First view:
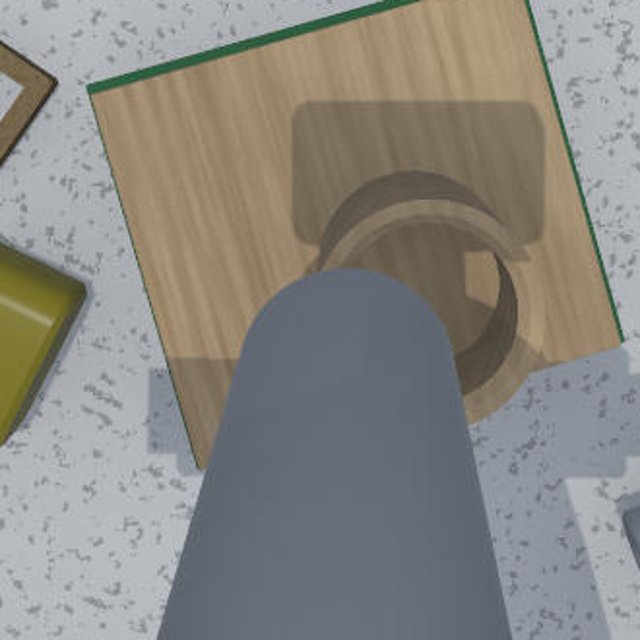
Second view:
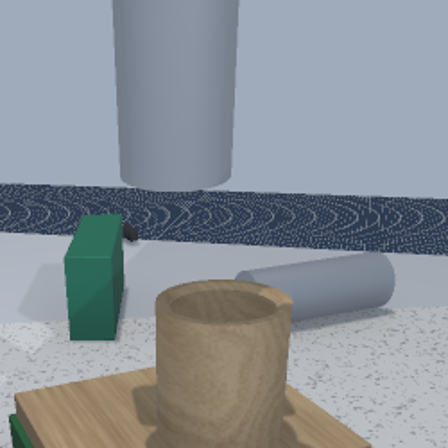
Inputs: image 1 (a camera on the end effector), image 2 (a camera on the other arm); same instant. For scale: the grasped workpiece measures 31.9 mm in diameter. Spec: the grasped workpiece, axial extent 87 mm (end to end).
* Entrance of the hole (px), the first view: (428, 316)
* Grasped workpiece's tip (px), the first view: (347, 372)
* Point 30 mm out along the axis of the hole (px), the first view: (443, 363)
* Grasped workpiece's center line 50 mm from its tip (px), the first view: (339, 572)
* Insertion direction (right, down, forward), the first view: [-0.04, -0.01, 1.00]
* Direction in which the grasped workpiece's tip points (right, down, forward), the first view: [-0.02, -0.12, 0.99]
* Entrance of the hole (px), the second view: (223, 300)
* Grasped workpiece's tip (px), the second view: (175, 174)
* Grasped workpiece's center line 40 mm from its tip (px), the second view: (175, 14)
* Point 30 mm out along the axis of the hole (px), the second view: (226, 202)
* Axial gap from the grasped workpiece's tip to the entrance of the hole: 38.2 mm
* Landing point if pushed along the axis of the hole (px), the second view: (175, 302)
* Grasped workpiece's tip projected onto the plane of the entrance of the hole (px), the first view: (346, 310)

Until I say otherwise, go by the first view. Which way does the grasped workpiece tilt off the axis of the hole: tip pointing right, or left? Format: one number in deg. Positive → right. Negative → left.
1

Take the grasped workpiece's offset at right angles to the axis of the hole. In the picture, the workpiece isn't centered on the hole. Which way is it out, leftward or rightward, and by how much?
Leftward, 15.0 mm

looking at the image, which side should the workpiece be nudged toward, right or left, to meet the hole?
right

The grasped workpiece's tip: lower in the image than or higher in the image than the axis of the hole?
Higher

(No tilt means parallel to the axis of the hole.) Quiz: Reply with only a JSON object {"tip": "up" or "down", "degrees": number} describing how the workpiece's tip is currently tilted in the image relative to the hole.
{"tip": "up", "degrees": 6}

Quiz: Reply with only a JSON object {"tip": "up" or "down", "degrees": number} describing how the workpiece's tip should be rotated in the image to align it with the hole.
{"tip": "down", "degrees": 6}
